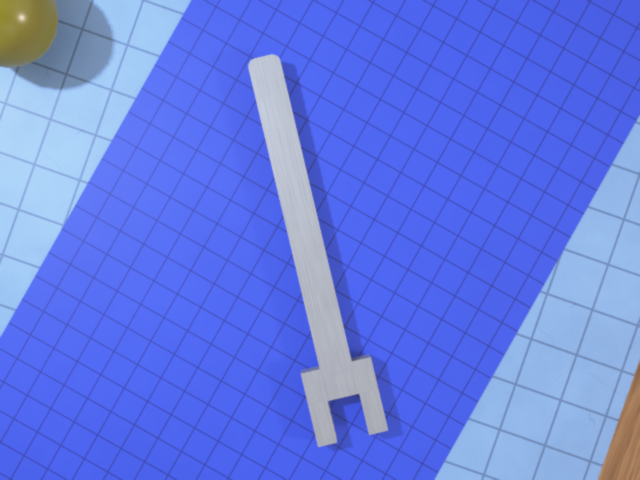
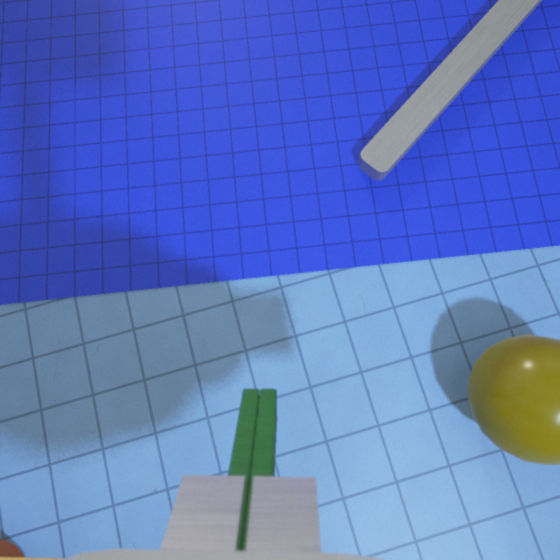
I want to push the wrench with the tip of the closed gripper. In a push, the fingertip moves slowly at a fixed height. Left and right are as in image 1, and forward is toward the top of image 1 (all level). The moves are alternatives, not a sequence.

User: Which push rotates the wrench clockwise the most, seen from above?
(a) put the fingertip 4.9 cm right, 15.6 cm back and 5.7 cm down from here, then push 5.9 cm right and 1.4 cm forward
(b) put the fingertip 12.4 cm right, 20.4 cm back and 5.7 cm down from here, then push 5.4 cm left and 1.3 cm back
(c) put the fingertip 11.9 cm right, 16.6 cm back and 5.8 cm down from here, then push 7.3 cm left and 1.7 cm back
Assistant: (a)

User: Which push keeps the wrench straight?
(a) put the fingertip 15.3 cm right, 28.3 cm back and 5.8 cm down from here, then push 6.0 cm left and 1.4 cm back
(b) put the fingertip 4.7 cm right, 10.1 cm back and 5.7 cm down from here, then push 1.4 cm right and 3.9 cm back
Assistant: (b)

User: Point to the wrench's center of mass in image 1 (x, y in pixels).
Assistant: (312, 264)

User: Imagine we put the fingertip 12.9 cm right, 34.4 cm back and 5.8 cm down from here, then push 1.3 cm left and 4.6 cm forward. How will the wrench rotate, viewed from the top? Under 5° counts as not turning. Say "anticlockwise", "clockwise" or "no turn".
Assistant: no turn

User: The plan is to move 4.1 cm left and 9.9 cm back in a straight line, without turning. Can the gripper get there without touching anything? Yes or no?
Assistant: Yes

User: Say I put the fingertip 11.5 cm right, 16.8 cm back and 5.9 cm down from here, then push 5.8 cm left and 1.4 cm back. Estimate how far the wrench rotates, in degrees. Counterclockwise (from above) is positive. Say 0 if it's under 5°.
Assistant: 22

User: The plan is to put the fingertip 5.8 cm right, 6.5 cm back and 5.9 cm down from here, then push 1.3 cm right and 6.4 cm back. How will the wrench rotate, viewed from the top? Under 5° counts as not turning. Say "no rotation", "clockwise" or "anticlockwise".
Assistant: no rotation

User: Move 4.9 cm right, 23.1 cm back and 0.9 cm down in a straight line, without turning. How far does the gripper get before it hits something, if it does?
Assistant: All the way

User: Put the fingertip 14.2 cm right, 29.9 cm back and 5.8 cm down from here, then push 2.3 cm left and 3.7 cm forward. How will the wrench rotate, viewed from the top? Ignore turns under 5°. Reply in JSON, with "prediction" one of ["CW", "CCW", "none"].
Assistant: {"prediction": "none"}

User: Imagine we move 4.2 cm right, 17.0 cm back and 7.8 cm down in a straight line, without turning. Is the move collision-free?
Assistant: No

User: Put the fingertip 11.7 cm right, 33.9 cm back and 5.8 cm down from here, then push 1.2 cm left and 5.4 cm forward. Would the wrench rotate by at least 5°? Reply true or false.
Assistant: false

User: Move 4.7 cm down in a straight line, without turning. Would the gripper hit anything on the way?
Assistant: No
